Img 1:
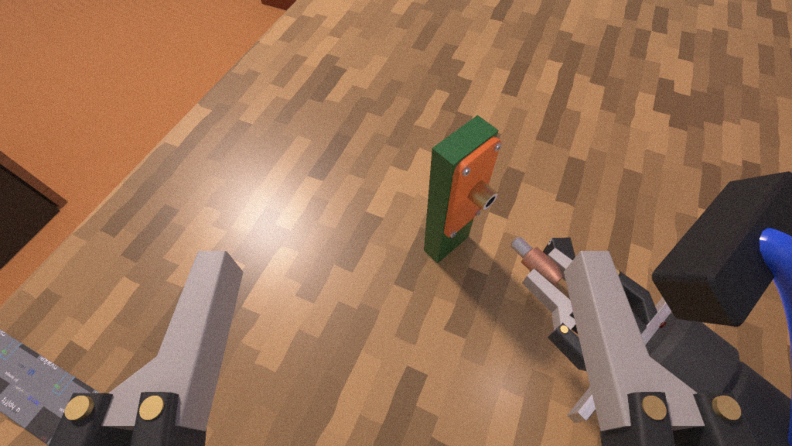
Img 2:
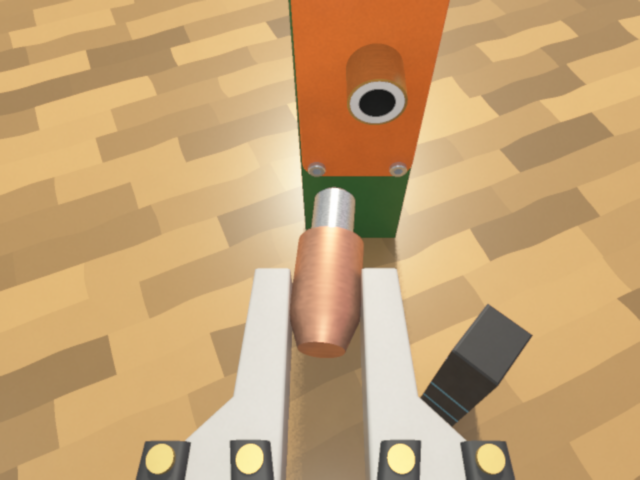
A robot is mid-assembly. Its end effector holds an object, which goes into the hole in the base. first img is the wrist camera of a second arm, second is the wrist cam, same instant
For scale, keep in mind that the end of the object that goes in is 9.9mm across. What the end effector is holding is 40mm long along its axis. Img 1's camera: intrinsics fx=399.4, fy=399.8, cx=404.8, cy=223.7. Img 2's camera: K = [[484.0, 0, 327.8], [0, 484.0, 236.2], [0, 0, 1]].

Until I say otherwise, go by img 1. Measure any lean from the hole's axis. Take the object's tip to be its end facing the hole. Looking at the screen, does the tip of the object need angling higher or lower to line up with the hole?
Lower
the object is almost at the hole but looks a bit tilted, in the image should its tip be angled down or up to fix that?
its tip should be angled down.
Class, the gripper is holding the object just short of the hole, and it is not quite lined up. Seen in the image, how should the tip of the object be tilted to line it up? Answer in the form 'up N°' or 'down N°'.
down 4°
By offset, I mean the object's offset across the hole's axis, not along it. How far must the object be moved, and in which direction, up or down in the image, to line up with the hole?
10.2 mm up
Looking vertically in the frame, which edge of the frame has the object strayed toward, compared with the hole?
The bottom edge
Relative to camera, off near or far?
Near
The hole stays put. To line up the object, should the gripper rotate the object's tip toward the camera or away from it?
Rotate the tip 3° toward the camera.
